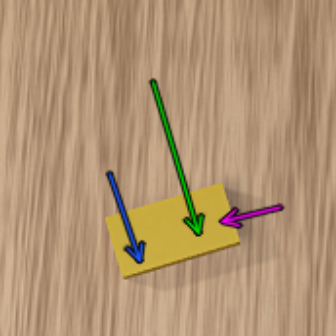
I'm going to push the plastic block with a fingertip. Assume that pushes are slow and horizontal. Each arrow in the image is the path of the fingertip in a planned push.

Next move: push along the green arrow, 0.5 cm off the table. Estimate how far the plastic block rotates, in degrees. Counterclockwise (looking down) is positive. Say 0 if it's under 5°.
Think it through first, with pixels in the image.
The push goes from (153, 81) to (198, 232).
In the image, it goes mostly down.
The center of mass is at (173, 231).
The push's line passes right of the center of mass.
Pushing down, right of the center of mass, turns it clockwise.
Answer: -26
